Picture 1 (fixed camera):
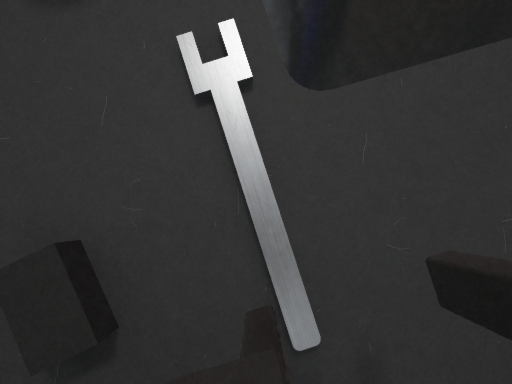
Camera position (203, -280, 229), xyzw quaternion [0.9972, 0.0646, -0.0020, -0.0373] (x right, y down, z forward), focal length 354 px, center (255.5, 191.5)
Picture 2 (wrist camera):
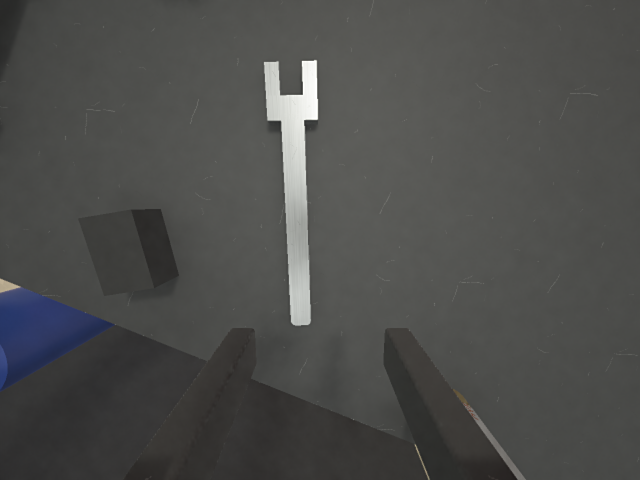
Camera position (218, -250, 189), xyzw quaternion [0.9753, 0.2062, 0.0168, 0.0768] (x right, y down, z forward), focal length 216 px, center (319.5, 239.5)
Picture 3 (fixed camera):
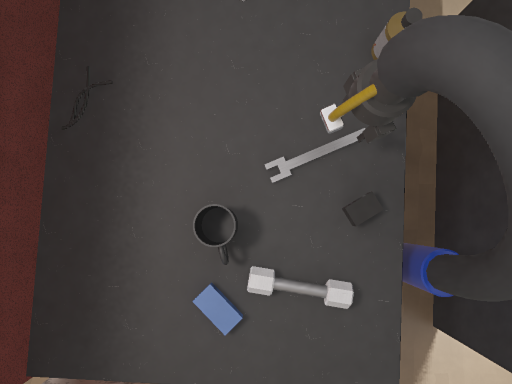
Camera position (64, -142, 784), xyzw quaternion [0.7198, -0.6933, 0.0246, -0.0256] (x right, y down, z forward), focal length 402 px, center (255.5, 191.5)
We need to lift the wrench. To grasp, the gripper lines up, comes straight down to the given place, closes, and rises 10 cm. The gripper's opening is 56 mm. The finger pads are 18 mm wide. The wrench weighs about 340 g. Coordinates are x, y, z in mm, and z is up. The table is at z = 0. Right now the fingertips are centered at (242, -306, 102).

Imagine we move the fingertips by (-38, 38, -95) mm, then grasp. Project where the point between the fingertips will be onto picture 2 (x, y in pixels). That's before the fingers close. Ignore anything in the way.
(296, 219)

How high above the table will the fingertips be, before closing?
8 mm

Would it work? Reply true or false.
true

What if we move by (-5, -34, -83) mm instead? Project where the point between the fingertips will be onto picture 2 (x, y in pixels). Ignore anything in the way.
(298, 315)

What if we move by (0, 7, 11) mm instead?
(327, 349)

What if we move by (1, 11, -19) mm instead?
(330, 307)

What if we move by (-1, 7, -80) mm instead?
(321, 273)
